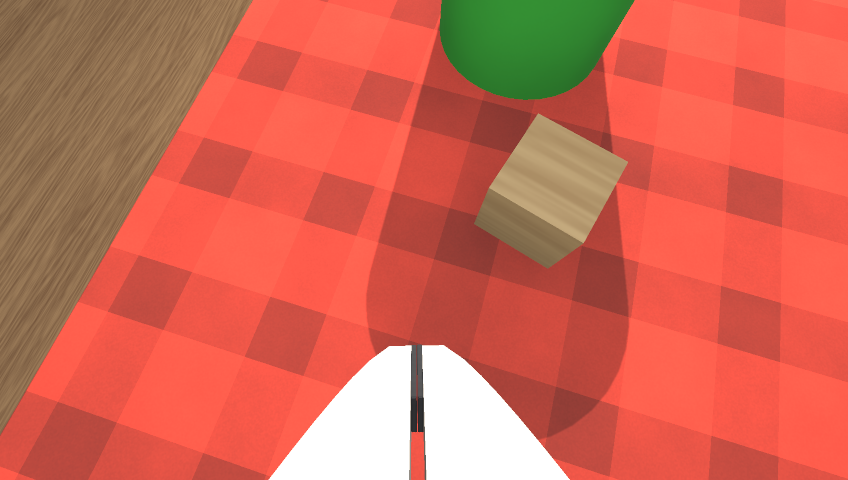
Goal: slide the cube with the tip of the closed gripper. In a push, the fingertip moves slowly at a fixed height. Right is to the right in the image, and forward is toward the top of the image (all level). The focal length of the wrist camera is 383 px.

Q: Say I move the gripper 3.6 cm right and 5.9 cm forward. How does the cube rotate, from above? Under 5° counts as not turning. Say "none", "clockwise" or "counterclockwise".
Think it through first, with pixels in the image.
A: The push goes from (416, 360) to (526, 174).
In the image, it goes mostly up.
The center of mass is at (543, 196). Projected to the push's height, it's at (552, 184).
The push's line passes left of the center of mass.
Pushing up, left of the center of mass, turns it clockwise.
Answer: clockwise
